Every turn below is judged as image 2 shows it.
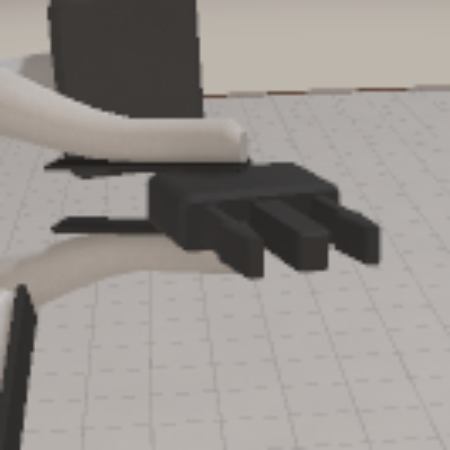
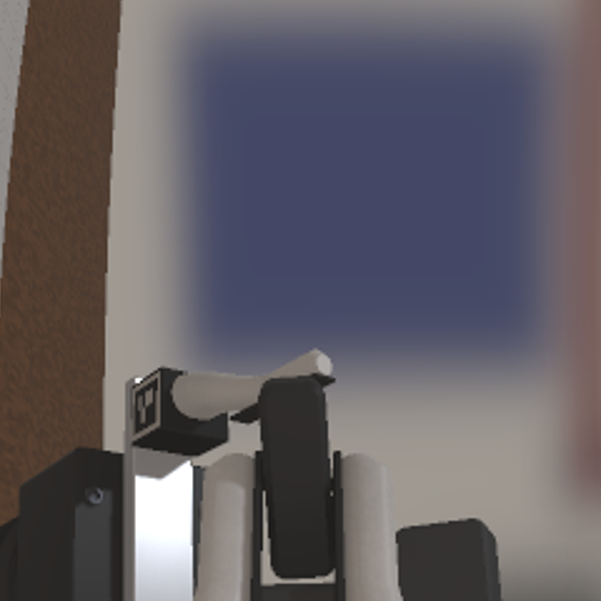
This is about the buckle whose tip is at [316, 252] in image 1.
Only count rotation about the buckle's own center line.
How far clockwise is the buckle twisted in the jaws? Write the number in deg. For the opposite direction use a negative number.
-4

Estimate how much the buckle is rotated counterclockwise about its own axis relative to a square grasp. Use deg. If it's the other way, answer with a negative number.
+4
